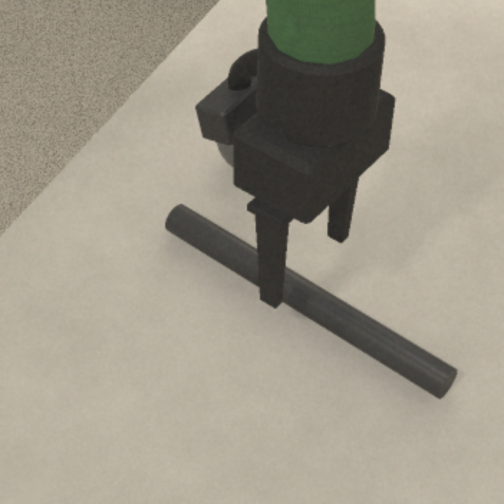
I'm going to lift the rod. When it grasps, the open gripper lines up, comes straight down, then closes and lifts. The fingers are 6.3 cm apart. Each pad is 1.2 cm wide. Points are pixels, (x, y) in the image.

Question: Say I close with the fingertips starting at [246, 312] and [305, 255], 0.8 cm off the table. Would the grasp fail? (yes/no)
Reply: no
